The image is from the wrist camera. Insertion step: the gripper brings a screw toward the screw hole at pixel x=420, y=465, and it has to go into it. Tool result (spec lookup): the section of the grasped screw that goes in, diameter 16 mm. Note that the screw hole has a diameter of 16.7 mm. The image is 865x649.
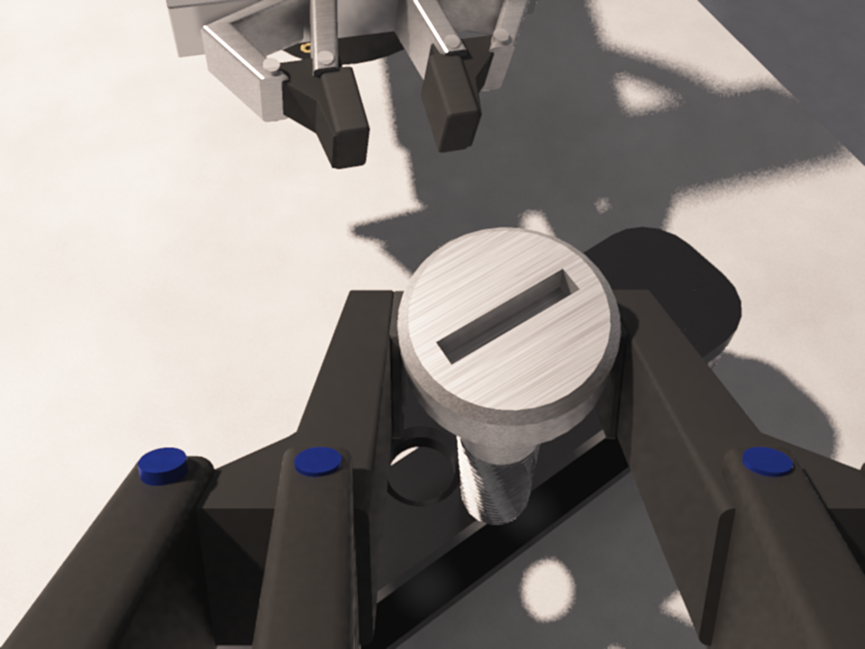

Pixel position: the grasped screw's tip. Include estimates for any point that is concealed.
[495, 491]

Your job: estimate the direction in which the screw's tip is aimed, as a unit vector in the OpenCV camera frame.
[0.05, 0.45, 0.89]

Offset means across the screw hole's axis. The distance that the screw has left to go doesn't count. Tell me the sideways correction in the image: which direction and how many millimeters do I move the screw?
Left, 18 mm

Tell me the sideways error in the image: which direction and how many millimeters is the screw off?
Right, 18 mm

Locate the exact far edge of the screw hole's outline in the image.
[422, 433]

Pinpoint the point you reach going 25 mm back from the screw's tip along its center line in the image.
[497, 459]

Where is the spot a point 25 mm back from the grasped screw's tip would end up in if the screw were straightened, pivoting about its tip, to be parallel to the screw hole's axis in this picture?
[502, 446]

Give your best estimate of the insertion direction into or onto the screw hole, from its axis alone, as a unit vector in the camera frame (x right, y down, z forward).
[0.01, 0.54, 0.84]

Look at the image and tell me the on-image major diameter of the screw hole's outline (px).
69 px

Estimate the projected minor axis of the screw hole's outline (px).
64 px

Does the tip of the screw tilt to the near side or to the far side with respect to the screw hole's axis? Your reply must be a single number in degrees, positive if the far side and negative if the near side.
6

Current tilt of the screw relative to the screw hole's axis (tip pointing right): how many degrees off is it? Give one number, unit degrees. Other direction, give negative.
2

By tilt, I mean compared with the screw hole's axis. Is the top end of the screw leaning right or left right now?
Left

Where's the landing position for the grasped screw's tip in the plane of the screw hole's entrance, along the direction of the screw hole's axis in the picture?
[494, 496]

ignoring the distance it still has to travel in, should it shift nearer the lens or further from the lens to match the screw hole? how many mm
further from the lens, 7 mm

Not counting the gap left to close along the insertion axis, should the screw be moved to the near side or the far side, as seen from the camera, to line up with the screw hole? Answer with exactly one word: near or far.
far
